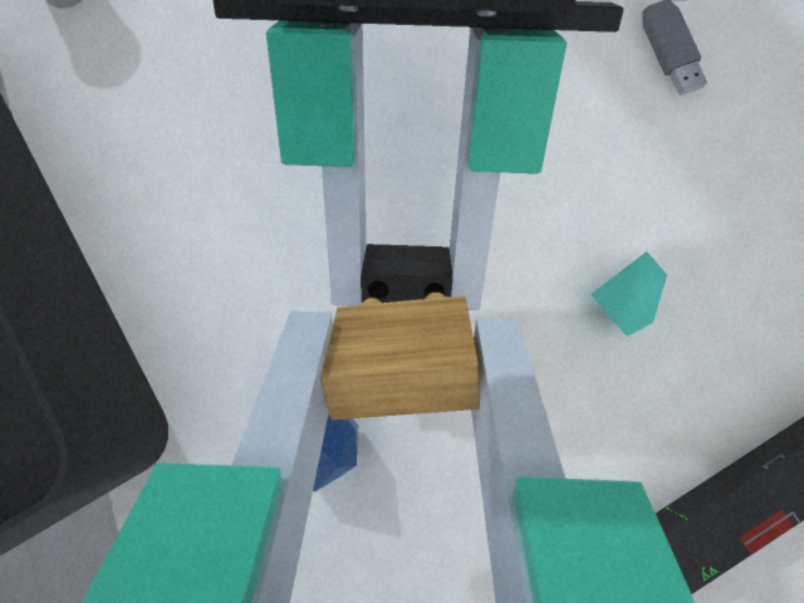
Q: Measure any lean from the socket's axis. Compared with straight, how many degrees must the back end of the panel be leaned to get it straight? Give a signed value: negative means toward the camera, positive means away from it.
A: +2°
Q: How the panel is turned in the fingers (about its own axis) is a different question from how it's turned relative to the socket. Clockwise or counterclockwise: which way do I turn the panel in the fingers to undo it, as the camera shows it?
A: clockwise
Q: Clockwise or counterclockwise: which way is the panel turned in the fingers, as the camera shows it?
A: counterclockwise
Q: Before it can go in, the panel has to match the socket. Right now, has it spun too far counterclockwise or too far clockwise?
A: counterclockwise
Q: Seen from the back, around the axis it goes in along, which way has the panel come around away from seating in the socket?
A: Counterclockwise
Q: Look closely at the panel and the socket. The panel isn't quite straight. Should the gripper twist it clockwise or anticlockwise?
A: clockwise
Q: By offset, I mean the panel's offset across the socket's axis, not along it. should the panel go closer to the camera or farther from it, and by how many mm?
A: farther from the camera, 7.1 mm
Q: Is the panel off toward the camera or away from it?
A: toward
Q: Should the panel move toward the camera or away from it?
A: away
